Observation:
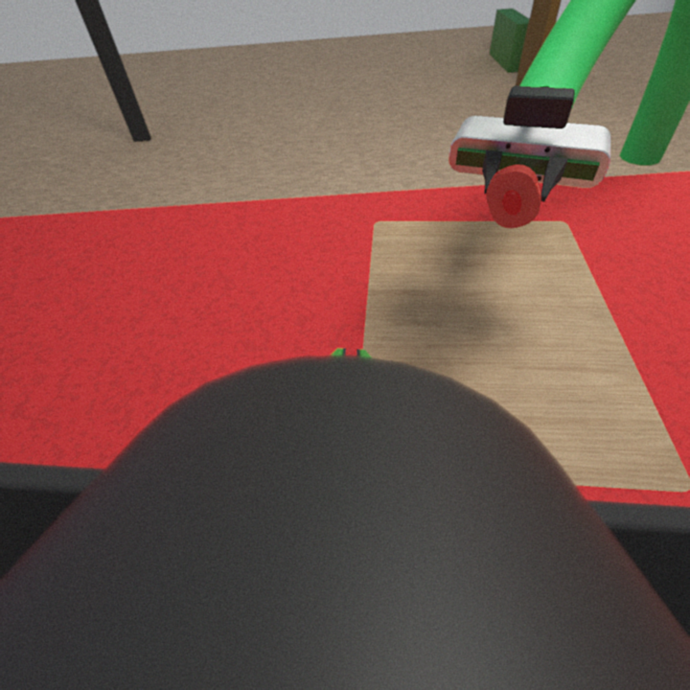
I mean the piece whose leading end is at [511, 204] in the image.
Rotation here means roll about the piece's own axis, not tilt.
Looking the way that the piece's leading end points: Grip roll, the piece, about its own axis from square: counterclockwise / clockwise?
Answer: clockwise
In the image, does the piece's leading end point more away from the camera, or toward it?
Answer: toward
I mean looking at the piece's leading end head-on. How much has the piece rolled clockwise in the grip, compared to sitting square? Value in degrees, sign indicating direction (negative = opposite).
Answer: -28
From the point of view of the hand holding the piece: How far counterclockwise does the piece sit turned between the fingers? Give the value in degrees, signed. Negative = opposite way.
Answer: -28
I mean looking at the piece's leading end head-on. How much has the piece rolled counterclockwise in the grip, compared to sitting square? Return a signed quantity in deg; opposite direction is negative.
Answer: 28
